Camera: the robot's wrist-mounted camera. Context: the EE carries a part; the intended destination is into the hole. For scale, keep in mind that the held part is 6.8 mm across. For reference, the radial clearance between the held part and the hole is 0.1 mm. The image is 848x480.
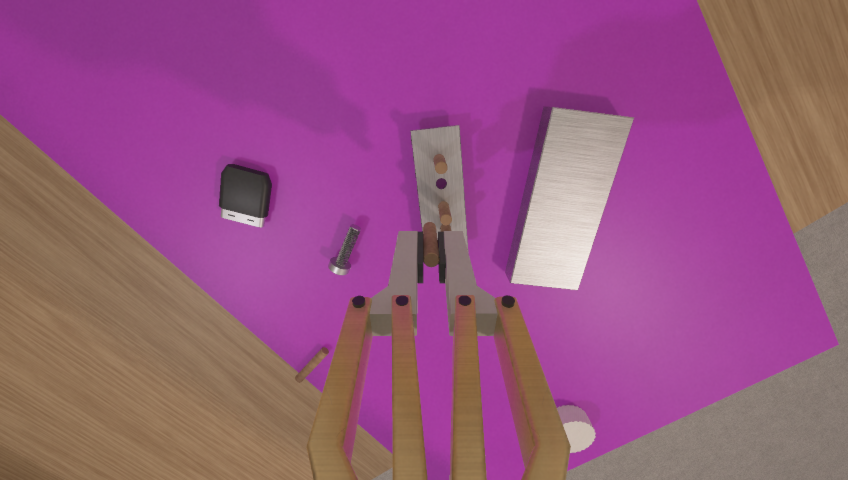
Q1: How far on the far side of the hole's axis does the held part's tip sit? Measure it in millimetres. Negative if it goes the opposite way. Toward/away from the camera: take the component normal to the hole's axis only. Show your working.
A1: Tip at (429, 227), hole at (441, 183)
Gap along the axis ≈ 41.4 mm
Pushed straight in, it lands at (428, 204)
Its miss has a component of 19.0 px away from the camera
Scale that way ≈ 1.54 px/mm
Offset = 19.0 / 1.54 = 12.3 mm
Final answer: 12.3

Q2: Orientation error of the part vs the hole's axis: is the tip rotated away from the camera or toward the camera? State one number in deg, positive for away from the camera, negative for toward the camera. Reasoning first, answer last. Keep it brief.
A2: If it were straight, the part would be seen about 21° from end-on
It's seen about 21° from end-on
Its rear end leans 21 - 21 = 0°
Final answer: 0

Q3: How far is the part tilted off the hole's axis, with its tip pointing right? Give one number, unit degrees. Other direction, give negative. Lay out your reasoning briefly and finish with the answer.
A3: Tip at (429, 227)
30 mm back along its center line: (430, 251)
If it were straight, that would be at (430, 251)
The difference has a component of 0.0 px right
At about 2.25 px/mm, that's 0.0 / 2.25 = 0.0 mm
Its rear end leans asin(0.0 / 30) = 0° that way
Final answer: 0

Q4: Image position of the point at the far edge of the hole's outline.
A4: (442, 189)

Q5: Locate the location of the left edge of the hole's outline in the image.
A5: (435, 184)

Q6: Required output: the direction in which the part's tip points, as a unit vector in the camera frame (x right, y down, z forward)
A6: [0.00, -0.37, 0.93]
